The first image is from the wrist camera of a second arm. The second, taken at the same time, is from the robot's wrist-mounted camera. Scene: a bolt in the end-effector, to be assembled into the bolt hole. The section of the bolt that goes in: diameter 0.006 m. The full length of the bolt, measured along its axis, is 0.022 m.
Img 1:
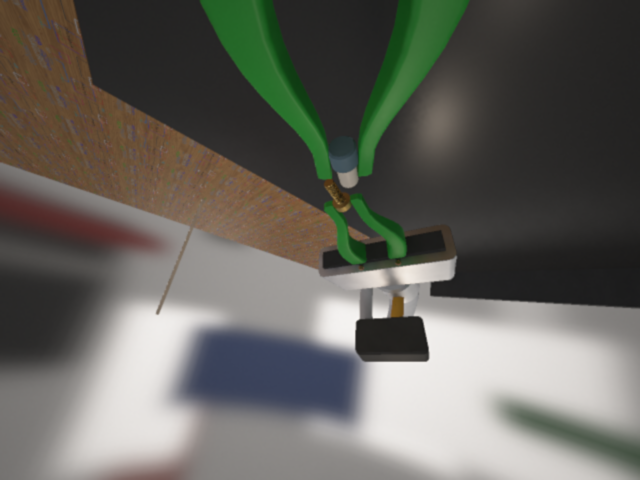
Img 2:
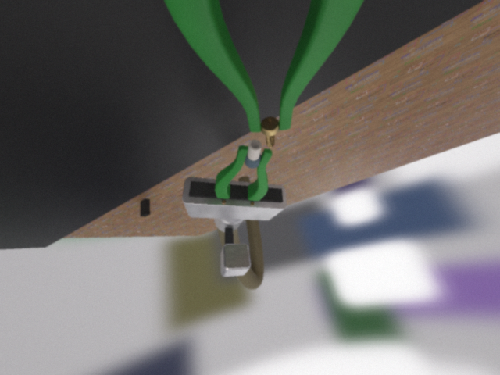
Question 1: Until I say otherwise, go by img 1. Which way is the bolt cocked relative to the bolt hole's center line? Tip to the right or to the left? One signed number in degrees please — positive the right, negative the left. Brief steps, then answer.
Tip at (328, 182)
20 mm back along its center line: (342, 202)
If it were straight, that would be at (335, 201)
The difference has a component of 6.2 px to the right
At about 1.62 px/mm, that's 6.2 / 1.62 = 3.8 mm
Its rear end leans asin(3.8 / 20) = 11° that way, so its tip points to the left
Answer: -11
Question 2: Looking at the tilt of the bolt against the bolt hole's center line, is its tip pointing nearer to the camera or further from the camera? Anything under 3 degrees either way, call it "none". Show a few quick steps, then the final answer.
Tip at (328, 182)
20 mm back along its center line: (342, 202)
If it were straight, that would be at (335, 201)
The difference has a component of 4.0 px nearer to the camera
At about 1.39 px/mm, that's 4.0 / 1.39 = 2.9 mm
Its rear end leans asin(2.9 / 20) = 8° that way, so its tip points further from the camera
Answer: further
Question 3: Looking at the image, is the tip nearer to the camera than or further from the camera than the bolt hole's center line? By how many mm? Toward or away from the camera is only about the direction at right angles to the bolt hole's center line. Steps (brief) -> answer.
Img 1: tip at (328, 182), bolt hole at (349, 179)
Img 2: tip at (270, 143), bolt hole at (255, 144)
Let g be the gap along the axis, d the offset away from img 1's camera, and s the offset to the right in img 1
s ≈ -10.8 mm
In img 1 it looks -1.5 mm out along the axis: 0.59 g - 0.81 d - 0.06 s = -1.5
In img 2 it looks 2.6 mm out along the axis: 0.63 g + 0.78 d + 0.04 s = 2.6
Solving: g = 0.8 mm, d = 3.2 mm
Answer: further, 3.2 mm
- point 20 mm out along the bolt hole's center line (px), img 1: (353, 199)
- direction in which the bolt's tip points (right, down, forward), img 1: [-0.43, -0.39, -0.81]
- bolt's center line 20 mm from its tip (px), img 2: (269, 125)
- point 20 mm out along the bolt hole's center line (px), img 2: (258, 124)
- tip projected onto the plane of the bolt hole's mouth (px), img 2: (270, 144)
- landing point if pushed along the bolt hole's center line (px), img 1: (328, 181)
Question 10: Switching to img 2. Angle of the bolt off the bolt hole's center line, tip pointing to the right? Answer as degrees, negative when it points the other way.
11
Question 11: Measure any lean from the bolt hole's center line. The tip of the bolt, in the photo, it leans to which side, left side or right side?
right
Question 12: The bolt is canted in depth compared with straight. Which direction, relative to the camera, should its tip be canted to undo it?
Toward the camera
